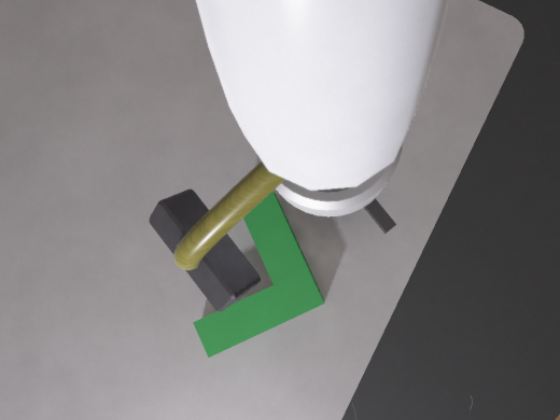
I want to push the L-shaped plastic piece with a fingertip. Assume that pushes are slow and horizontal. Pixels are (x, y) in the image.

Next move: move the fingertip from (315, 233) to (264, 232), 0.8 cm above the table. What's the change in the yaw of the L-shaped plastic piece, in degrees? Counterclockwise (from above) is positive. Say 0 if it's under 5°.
22
